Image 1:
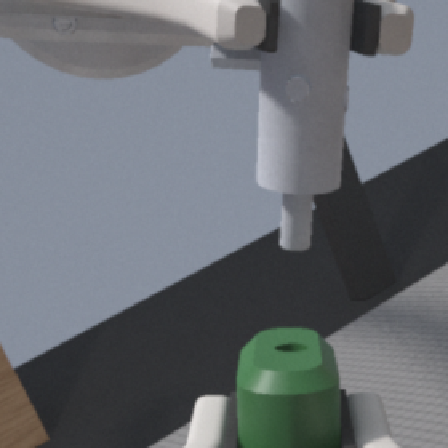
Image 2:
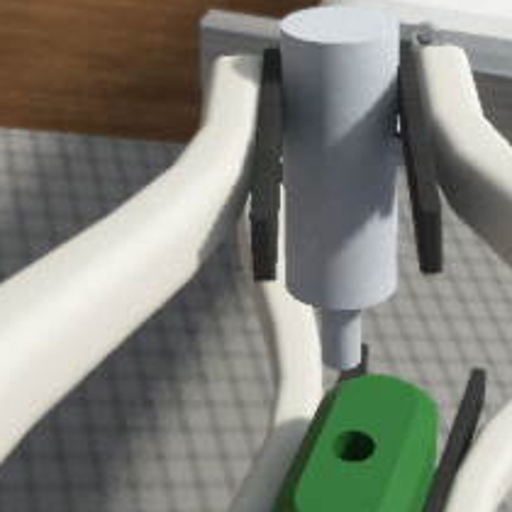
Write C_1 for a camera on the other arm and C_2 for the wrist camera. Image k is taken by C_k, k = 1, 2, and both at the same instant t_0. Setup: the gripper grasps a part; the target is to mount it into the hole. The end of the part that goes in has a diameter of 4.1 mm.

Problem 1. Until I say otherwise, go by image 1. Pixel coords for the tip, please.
(295, 245)
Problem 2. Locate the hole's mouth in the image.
(291, 347)
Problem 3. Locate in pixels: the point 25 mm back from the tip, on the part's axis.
(305, 52)
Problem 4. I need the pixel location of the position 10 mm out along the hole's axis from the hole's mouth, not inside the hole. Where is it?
(289, 275)
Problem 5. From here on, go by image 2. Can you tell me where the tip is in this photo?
(341, 360)
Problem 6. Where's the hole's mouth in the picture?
(353, 446)
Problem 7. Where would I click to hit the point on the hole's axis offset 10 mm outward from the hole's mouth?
(354, 375)
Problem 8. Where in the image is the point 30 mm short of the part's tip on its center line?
(339, 79)
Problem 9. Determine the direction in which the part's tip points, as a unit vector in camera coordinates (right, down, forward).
[0.00, 0.94, 0.33]
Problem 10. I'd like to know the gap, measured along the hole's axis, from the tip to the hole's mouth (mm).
14 mm
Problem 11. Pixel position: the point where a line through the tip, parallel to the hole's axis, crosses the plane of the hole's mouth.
(339, 458)
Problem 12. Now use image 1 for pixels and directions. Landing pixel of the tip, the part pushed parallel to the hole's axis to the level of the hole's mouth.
(297, 343)
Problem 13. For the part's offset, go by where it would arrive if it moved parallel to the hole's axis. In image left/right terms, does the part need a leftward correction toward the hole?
Yes
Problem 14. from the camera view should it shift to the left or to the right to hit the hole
to the left
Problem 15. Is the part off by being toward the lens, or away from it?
Away from the lens, 2 mm.
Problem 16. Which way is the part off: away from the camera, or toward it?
away
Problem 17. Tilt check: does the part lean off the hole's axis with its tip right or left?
left
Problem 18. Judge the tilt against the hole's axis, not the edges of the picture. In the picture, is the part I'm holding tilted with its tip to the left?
Yes
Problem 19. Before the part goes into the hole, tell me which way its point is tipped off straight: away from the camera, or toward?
Away
